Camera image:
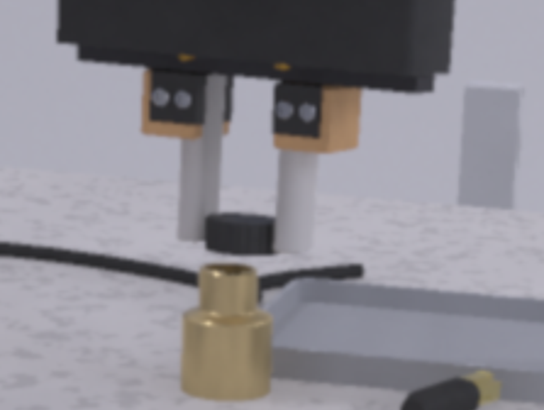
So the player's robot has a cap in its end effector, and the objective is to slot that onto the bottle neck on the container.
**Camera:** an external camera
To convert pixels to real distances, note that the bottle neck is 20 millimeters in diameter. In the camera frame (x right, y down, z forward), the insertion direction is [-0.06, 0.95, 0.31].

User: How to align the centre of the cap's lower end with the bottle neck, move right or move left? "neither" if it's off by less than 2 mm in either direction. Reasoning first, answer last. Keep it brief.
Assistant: Leading end at (243, 250), bottle neck at (228, 268)
Gap along the axis ≈ 6.6 mm
Pushed straight on, it lands at (242, 269)
Its miss has a component of 14.0 px right
Scale that way ≈ 2.93 px/mm
Offset = 14.0 / 2.93 = 4.8 mm
Answer: Left

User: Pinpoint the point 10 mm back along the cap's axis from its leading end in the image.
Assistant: (244, 221)

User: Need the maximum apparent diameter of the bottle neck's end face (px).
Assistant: 56

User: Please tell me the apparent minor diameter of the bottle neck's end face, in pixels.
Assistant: 11

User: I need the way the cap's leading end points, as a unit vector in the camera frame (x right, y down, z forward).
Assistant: [-0.07, 0.96, 0.27]

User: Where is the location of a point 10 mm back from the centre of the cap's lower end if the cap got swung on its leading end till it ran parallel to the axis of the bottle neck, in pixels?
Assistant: (243, 221)
